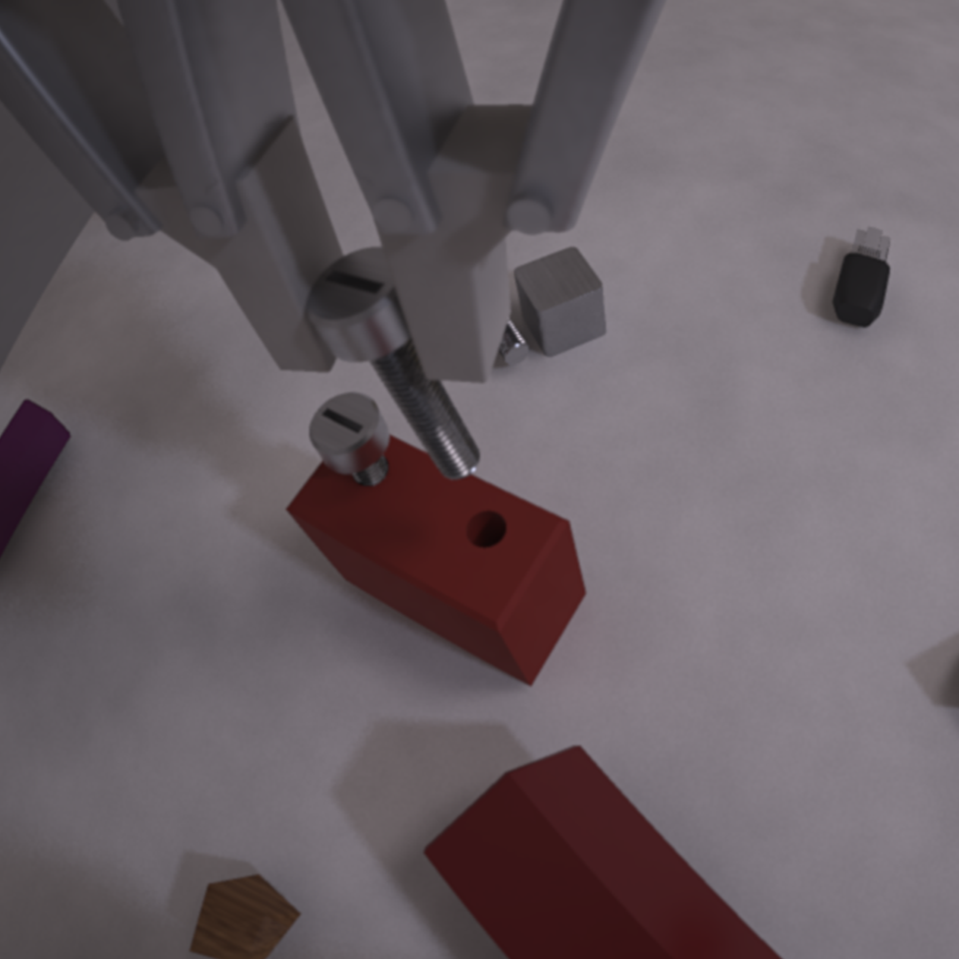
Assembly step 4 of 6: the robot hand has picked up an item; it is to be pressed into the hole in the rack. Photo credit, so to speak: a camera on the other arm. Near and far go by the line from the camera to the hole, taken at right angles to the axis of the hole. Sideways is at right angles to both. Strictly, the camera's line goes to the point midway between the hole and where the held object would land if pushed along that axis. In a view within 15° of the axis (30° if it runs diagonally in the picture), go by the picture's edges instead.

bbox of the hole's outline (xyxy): [466, 510, 506, 547]
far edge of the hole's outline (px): (479, 512)
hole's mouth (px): (486, 529)
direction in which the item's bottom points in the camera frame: [0.12, 0.52, 0.85]
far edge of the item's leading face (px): (453, 445)
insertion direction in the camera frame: [0.00, 0.50, 0.86]

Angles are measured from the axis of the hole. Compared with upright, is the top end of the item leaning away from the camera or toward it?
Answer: away

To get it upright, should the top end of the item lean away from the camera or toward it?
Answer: toward
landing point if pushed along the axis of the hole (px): (487, 525)
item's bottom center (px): (460, 461)
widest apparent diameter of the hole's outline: 42 px
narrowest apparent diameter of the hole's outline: 36 px
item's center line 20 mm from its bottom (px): (417, 390)
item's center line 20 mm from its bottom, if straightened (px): (431, 391)

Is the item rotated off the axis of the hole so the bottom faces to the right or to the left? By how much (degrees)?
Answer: 6 deg right

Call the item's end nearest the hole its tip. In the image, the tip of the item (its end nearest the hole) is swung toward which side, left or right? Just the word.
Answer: right
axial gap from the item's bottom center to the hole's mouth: 24.3 mm
